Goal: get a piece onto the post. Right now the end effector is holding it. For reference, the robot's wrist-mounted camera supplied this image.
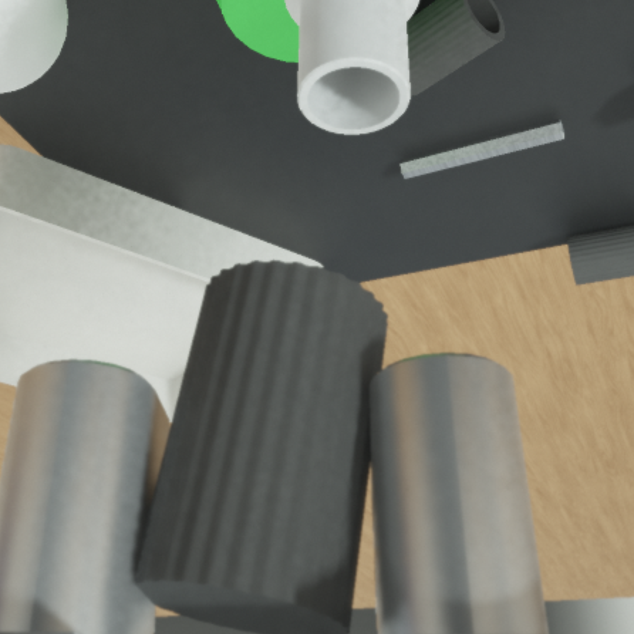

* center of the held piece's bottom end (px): (295,310)
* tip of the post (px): (353,99)
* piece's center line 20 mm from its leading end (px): (261,490)
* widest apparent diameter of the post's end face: 113 px
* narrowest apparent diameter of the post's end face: 76 px
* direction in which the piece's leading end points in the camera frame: [0.18, -0.83, 0.52]
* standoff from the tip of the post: 32 mm
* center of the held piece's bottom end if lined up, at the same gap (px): (356,322)
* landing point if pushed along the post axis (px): (301,85)
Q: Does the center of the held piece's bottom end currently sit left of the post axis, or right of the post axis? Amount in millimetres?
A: 7 mm left
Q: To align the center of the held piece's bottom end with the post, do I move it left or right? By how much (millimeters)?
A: 7 mm right
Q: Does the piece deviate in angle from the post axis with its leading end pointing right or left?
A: right
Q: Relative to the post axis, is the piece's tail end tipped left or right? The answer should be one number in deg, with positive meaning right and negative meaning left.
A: -8
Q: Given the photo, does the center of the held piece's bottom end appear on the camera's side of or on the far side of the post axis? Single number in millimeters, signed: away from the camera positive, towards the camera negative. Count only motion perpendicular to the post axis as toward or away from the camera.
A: -3
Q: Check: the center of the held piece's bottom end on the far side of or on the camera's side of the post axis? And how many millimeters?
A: 3 mm to the camera's side
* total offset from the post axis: 7 mm
